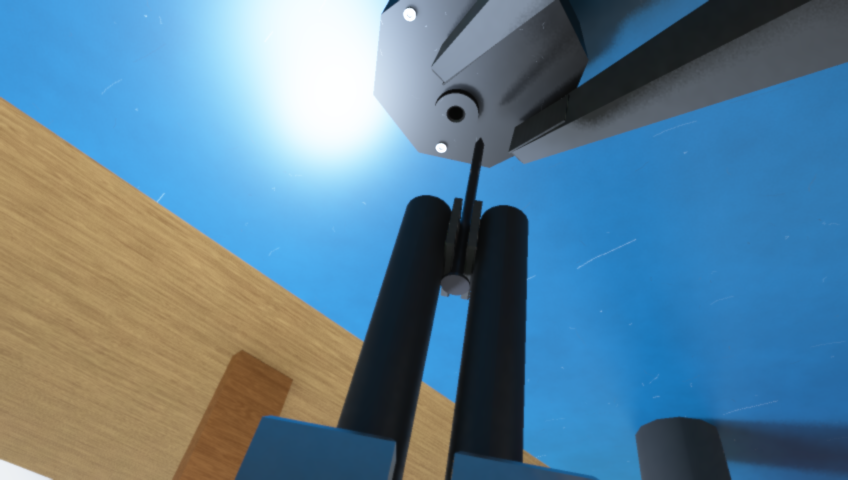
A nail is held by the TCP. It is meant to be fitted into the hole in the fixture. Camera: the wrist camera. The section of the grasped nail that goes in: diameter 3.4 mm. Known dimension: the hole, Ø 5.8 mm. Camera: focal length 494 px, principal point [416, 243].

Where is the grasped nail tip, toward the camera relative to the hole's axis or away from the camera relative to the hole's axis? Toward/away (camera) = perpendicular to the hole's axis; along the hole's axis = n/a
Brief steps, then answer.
Tip at [480, 137], hole at [455, 114]
Gap along the axis ≈ 8.4 mm
Pushed straight in, it lands at [482, 126]
Its miss has a component of 8.6 px away from the camera
Scale that way ≈ 2.36 px/mm
Offset = 8.6 / 2.36 = 3.6 mm
Answer: away

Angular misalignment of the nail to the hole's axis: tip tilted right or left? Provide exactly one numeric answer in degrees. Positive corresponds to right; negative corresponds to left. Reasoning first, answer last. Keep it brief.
Tip at [480, 137]
50 mm back along its center line: [466, 222]
If it were straight, that would be at [471, 226]
The difference has a component of 6.2 px left
At about 3.38 px/mm, that's 6.2 / 3.38 = 1.8 mm
Its tail end leans asin(1.8 / 50) = 2° that way, so its tip points right
Answer: 2

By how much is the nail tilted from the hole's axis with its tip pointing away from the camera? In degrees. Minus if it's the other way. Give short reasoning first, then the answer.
If it were straight, the nail would be seen about 31° from end-on
It's seen about 30° from end-on
Its tail end leans 31 - 30 = 1° toward the camera, so its tip points away from the camera
Answer: 1

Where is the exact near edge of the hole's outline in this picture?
[456, 107]

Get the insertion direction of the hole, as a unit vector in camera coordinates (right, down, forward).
[0.15, -0.68, 0.72]

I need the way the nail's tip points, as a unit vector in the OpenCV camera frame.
[0.18, -0.66, 0.73]

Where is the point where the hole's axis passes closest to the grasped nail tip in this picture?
[453, 125]
